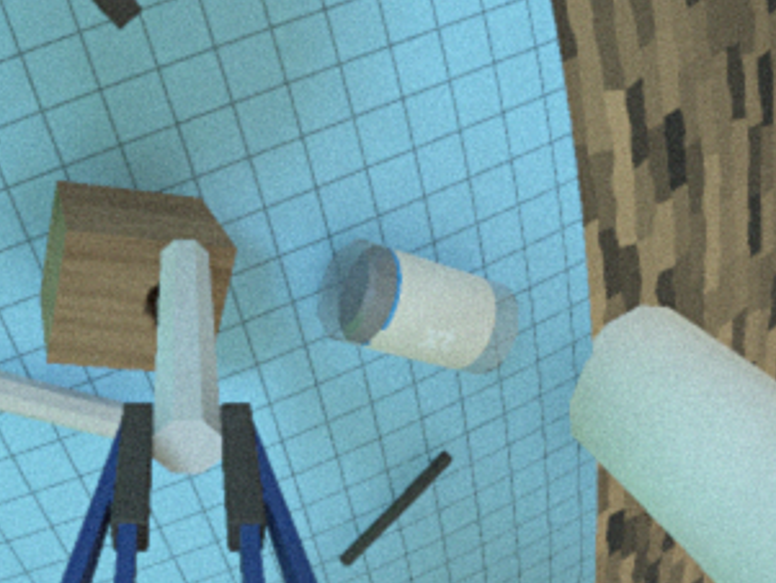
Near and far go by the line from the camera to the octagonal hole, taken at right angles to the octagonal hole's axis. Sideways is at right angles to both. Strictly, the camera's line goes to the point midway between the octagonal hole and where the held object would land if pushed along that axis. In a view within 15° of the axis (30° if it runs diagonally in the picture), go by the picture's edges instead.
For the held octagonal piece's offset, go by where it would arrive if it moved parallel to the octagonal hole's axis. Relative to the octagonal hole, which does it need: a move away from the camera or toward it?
away

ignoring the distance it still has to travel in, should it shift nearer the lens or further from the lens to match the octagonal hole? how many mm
further from the lens, 11.5 mm

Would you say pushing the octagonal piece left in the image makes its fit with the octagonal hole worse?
No

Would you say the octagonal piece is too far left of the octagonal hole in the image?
No

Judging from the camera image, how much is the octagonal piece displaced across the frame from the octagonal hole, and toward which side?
8.5 mm toward the right

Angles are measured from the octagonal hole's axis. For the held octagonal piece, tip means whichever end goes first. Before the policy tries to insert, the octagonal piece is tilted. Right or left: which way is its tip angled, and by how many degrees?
Right, 11.1 degrees

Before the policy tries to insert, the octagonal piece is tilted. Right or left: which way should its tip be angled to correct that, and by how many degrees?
Left, 11.1 degrees
